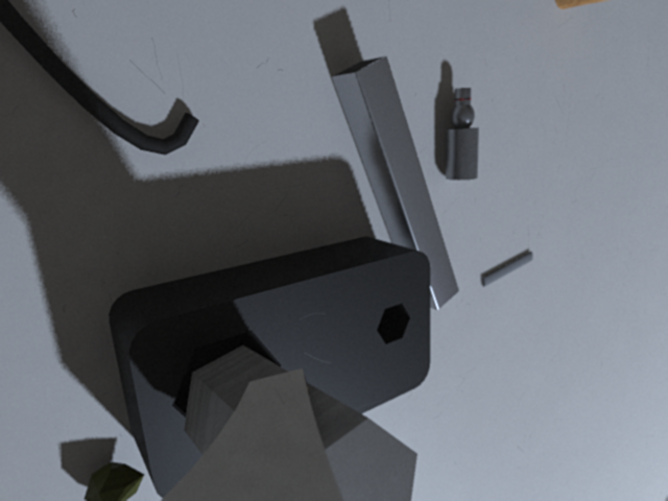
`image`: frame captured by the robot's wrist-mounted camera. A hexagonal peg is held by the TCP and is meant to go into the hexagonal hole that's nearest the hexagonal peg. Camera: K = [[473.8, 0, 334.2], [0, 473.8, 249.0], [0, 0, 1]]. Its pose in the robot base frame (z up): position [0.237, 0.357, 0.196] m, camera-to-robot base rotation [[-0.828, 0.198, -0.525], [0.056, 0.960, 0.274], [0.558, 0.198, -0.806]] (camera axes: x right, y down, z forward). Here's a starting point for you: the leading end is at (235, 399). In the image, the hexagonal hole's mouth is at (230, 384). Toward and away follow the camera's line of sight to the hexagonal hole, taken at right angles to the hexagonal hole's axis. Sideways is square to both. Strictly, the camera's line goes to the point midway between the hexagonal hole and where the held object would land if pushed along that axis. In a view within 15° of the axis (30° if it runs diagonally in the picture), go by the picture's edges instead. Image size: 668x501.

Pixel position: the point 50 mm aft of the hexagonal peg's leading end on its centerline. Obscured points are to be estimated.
(302, 457)

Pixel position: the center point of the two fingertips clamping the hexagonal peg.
(296, 441)

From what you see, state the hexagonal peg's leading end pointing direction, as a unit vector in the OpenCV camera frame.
[-0.54, -0.05, 0.84]

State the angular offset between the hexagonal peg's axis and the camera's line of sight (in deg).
29 deg

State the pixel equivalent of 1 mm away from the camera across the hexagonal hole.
2.2

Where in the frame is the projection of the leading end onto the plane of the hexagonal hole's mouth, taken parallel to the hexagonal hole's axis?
(223, 386)

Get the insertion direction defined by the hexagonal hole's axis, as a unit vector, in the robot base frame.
[0.00, 0.00, -1.00]

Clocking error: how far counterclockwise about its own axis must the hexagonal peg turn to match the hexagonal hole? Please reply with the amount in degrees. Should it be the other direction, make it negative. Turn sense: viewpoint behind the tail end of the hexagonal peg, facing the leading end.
-11

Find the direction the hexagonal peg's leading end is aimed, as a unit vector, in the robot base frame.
[0.00, 0.15, -0.99]

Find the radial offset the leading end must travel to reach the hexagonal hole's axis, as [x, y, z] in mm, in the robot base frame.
[-2.5, 0.0, 0.0]

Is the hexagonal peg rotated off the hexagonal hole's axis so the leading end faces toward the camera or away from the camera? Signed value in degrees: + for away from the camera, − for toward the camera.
8

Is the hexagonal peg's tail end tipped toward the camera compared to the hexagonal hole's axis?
Yes
